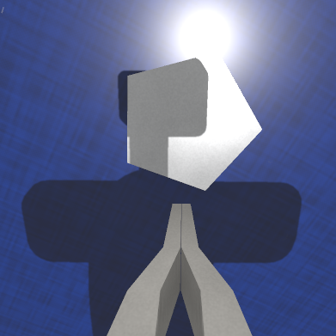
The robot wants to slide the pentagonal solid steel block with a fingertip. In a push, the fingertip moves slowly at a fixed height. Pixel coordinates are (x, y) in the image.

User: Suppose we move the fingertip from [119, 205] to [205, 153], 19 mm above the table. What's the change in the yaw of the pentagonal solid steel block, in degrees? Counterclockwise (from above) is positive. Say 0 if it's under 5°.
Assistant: 31
